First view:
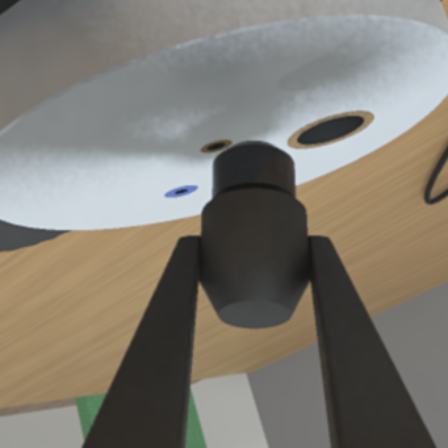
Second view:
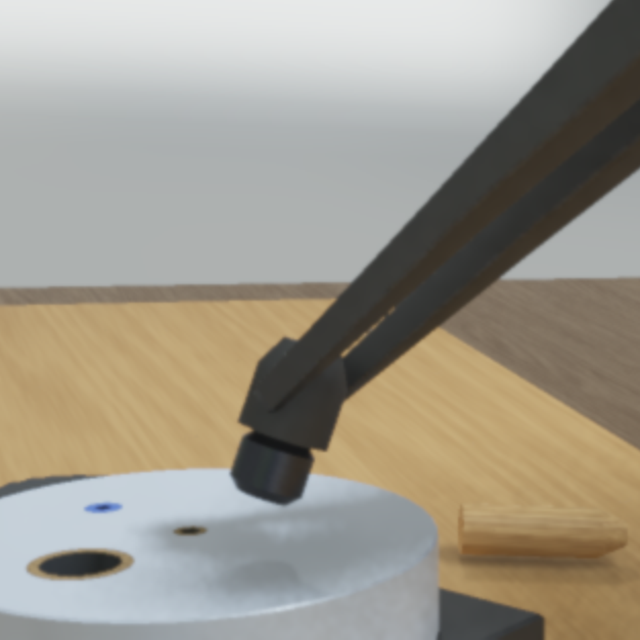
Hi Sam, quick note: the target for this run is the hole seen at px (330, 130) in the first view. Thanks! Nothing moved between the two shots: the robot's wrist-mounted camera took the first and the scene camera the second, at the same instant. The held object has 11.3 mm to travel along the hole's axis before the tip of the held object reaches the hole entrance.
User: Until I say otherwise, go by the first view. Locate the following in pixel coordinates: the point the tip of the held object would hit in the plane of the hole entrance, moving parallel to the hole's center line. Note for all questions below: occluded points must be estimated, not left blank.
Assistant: x=239, y=107

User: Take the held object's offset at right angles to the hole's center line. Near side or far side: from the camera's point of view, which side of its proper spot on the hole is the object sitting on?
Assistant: Near side

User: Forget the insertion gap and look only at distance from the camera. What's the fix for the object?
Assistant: Move it away from the camera.

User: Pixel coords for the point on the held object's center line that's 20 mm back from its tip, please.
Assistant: x=254, y=242

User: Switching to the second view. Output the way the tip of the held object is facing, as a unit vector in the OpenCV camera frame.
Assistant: [-0.32, 0.94, -0.10]

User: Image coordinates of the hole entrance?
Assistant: x=80, y=564

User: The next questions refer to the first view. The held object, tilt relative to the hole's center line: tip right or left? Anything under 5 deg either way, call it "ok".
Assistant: right

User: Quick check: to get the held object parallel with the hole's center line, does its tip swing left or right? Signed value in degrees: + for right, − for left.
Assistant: -12

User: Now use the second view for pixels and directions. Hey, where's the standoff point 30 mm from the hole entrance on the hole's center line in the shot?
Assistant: x=77, y=426

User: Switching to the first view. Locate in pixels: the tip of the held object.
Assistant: x=253, y=156

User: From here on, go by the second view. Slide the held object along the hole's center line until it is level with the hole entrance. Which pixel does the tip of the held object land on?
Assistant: x=262, y=546

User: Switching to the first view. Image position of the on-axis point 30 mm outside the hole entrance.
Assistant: x=368, y=243

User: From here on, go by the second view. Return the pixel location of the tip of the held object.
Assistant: x=262, y=496

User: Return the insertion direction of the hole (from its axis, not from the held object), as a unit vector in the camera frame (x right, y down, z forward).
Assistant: [0.01, 1.00, 0.05]

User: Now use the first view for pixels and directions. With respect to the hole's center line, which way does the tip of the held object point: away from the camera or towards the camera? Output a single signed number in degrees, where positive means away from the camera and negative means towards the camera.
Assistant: 17

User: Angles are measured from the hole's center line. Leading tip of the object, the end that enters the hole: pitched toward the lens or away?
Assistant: Away

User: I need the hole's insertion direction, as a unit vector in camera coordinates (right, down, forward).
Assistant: [-0.27, -0.91, 0.32]
